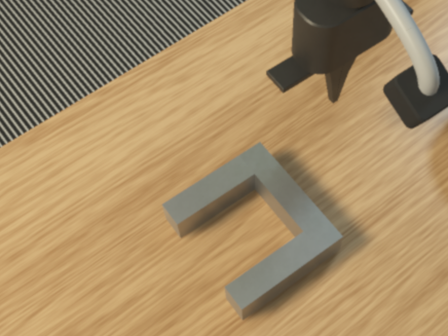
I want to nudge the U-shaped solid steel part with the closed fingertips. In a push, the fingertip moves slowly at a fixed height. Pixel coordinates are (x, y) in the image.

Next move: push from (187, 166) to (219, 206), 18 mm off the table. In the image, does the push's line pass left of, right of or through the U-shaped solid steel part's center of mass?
Left of it

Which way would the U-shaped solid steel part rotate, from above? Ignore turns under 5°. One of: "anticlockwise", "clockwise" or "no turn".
anticlockwise
